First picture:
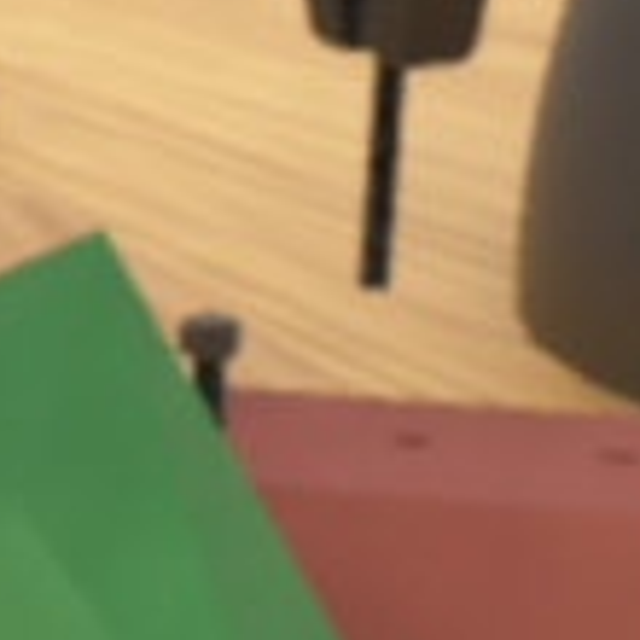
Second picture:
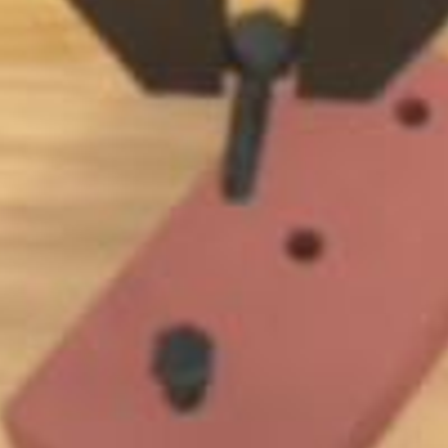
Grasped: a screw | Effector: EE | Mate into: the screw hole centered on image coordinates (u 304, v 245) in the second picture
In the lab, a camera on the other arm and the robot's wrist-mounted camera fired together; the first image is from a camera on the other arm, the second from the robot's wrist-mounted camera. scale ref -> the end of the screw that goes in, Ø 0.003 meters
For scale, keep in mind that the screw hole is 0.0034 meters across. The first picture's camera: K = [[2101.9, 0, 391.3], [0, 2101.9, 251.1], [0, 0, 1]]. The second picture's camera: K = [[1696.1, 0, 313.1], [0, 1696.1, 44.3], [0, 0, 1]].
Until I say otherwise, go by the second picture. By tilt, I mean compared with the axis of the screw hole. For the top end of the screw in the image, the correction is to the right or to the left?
left

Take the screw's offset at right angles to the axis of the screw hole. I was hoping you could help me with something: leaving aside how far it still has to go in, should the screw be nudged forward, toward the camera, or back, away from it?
back

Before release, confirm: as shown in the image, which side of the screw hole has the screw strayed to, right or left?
Left
